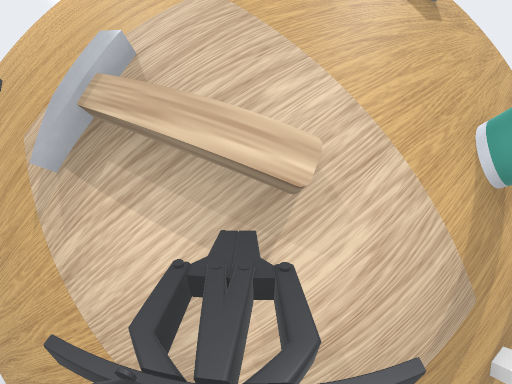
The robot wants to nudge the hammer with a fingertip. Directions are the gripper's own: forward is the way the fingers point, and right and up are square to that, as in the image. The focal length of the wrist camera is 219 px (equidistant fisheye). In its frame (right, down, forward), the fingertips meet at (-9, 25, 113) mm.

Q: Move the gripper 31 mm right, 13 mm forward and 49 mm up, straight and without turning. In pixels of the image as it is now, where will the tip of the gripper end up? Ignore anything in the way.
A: (297, 143)

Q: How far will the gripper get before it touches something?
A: About 28 mm
